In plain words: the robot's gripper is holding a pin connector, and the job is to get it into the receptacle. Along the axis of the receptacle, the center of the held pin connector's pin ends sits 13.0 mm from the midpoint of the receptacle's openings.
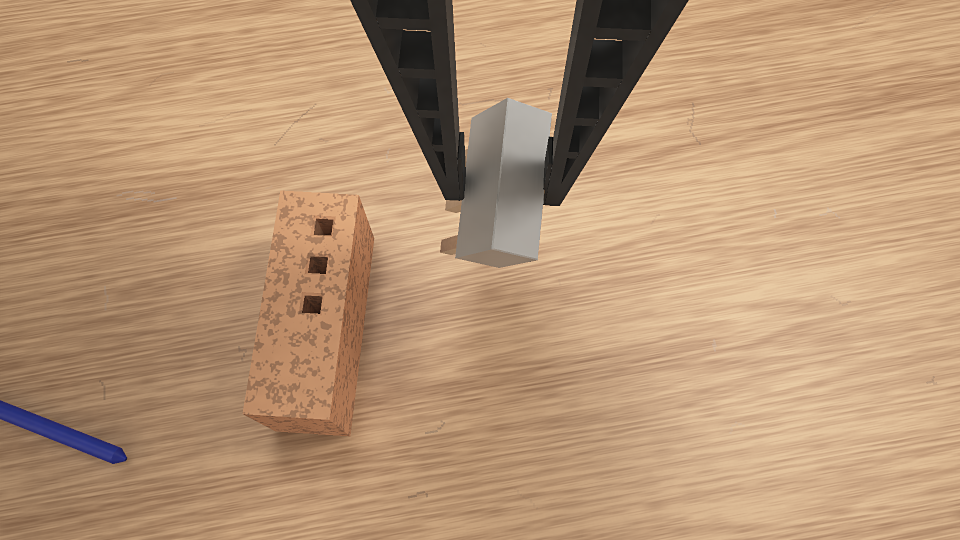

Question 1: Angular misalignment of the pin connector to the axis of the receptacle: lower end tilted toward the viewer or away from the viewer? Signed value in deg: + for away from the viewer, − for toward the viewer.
23
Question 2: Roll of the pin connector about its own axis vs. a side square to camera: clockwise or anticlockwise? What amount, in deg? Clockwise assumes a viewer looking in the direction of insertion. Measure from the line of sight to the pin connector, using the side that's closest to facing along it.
Clockwise, 31 degrees
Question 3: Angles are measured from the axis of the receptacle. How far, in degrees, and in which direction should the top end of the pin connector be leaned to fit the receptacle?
25° to the left
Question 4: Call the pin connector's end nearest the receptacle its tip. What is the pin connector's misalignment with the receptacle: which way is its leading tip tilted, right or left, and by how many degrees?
Left, 25 degrees
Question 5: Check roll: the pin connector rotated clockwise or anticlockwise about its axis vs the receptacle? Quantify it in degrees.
0 degrees
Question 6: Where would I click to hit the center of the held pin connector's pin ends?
[451, 205]
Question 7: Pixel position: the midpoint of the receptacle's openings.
[317, 264]
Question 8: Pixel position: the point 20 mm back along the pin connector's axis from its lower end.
[488, 191]
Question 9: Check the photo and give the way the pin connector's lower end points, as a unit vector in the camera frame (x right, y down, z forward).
[-0.50, 0.10, 0.86]
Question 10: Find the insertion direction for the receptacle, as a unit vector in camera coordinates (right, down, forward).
[0.01, 0.33, 0.94]
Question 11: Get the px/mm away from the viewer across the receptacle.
3.2
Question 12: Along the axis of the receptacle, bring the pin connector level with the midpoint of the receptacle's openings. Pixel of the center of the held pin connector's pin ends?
[453, 224]
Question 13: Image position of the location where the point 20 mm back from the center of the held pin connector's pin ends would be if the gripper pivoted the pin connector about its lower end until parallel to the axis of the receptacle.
[448, 171]
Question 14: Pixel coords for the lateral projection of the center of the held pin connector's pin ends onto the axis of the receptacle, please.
[307, 247]
